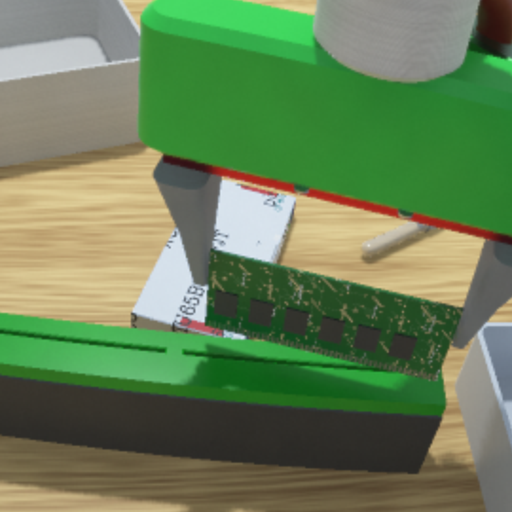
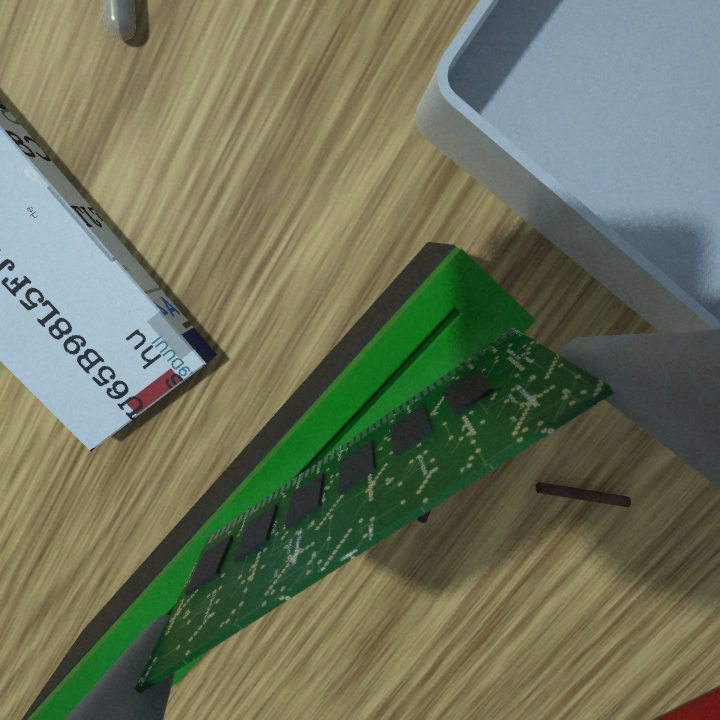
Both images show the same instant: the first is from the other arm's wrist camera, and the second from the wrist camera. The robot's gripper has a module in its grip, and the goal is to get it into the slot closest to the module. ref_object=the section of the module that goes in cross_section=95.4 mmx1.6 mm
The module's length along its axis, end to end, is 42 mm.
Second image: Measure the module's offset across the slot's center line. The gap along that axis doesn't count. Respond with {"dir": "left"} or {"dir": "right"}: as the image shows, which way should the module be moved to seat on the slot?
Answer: {"dir": "left"}
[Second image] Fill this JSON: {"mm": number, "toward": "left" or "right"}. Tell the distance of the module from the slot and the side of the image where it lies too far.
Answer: {"mm": 4.8, "toward": "right"}
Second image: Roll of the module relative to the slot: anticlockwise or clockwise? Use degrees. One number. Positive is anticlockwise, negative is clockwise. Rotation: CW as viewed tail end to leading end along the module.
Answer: -12
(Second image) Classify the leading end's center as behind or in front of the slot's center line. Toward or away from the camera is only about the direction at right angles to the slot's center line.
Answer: in front
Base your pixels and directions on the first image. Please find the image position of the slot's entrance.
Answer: (301, 362)
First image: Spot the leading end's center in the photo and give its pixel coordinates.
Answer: (320, 353)
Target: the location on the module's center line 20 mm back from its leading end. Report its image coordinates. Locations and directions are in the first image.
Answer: (327, 319)
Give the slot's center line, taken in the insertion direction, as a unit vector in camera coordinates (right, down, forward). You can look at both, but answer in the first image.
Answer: [-0.13, 0.77, 0.63]
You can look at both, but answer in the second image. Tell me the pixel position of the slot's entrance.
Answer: (334, 442)
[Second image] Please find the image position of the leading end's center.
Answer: (352, 441)
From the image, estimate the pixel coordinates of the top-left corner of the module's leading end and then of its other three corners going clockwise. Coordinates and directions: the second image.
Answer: (215, 532), (504, 333), (507, 338), (219, 536)
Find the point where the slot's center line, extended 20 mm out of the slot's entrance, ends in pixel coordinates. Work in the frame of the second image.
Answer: (330, 481)
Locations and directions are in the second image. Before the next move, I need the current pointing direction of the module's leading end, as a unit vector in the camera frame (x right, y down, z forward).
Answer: [-0.01, -0.27, 0.96]
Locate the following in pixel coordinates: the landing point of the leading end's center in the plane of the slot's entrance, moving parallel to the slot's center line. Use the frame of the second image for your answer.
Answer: (352, 428)
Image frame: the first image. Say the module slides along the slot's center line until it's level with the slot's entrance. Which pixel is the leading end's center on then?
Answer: (317, 366)
